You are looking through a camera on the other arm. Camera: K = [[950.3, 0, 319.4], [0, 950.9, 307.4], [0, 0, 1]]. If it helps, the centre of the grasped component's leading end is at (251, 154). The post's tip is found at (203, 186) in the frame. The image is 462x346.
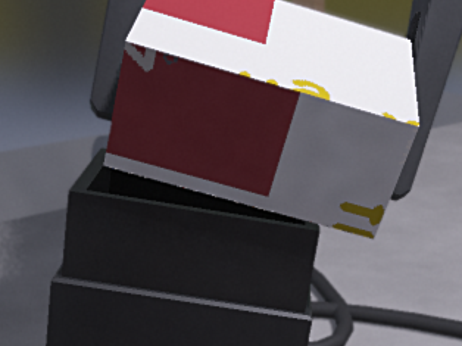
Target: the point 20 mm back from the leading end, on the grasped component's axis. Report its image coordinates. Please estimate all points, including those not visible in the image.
(279, 53)
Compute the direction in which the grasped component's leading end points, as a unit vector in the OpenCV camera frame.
[-0.29, 0.75, 0.59]
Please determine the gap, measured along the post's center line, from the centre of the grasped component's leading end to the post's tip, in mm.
8 mm
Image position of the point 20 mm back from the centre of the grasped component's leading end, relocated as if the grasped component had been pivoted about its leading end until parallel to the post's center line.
(268, 42)
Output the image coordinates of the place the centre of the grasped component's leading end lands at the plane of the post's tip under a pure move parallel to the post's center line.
(244, 194)
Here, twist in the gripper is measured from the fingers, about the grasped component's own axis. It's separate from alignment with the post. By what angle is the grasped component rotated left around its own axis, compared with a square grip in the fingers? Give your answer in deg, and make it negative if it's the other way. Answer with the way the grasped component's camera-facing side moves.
0
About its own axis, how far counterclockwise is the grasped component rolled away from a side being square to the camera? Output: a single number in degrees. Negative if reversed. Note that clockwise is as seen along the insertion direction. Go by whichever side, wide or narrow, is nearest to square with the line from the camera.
2
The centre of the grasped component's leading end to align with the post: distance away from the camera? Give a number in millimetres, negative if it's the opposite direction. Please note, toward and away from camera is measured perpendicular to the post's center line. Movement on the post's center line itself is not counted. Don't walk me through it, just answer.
1
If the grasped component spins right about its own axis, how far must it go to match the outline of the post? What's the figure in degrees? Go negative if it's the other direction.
1
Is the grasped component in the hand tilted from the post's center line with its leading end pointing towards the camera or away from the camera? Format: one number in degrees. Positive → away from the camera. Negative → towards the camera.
16
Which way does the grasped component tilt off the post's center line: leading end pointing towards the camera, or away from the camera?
away
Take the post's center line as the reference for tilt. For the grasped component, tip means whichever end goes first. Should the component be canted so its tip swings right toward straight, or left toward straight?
Right
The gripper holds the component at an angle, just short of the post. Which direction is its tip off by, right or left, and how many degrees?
Left, 6 degrees
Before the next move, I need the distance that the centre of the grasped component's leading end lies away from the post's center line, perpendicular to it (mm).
8 mm
